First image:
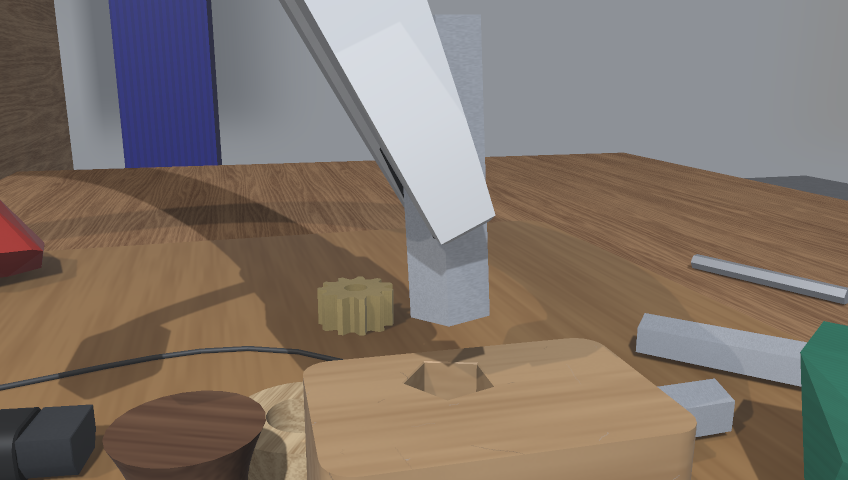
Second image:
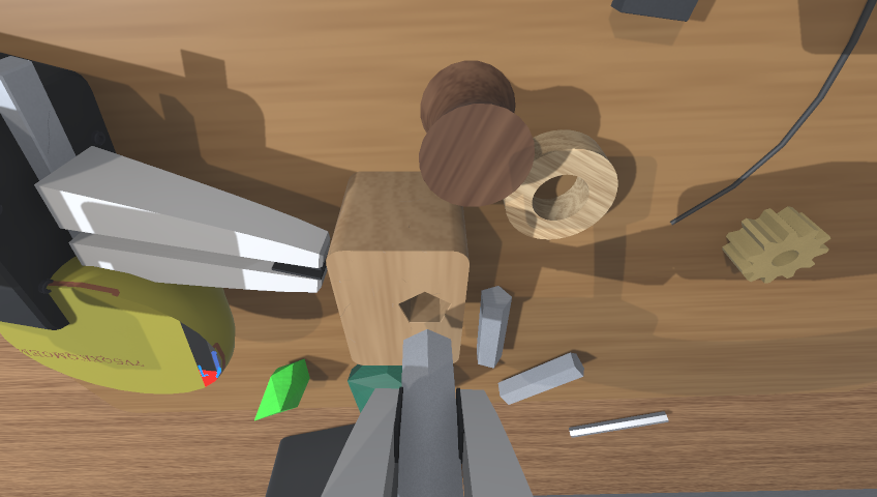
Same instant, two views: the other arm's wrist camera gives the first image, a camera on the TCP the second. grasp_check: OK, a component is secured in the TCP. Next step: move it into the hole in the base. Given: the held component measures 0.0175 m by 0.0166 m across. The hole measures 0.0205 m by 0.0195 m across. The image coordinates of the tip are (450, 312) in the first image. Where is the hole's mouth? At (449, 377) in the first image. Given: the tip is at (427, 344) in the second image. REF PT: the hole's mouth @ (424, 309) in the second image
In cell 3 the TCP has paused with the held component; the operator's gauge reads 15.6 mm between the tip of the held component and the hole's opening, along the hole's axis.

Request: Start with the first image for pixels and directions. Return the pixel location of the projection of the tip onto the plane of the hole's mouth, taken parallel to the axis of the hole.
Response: (449, 376)
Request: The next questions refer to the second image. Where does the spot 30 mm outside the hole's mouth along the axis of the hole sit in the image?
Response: (424, 380)
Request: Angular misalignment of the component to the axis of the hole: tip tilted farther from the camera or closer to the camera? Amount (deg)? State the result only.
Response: 3 degrees farther
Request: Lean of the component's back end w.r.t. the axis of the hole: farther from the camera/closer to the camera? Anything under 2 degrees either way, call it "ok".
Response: closer
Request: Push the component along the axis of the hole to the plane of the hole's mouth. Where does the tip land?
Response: (427, 310)
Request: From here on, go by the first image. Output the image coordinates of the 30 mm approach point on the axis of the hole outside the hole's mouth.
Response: (450, 251)
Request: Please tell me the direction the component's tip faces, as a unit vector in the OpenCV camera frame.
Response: [0.05, 0.97, 0.23]
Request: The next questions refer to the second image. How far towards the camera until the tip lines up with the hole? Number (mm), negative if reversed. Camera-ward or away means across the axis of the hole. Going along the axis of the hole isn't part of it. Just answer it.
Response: 0
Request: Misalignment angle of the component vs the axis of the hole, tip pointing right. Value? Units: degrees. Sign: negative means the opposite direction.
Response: -1
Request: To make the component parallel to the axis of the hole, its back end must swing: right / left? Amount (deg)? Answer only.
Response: 1 degree left
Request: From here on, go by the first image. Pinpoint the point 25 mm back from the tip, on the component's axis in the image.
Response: (445, 202)
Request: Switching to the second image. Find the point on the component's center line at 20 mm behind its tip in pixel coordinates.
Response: (428, 395)
